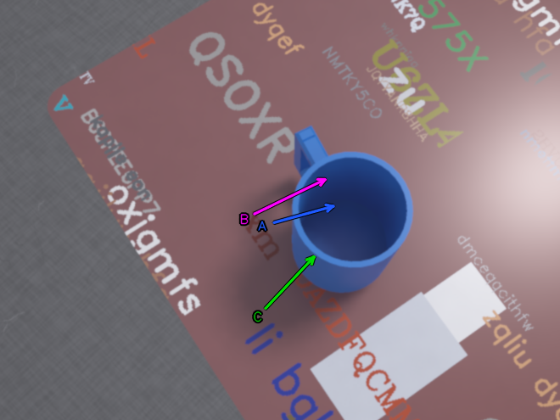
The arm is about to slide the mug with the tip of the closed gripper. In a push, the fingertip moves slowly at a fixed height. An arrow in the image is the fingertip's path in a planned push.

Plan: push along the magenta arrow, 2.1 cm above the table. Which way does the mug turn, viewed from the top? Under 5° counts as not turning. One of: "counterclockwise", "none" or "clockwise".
clockwise
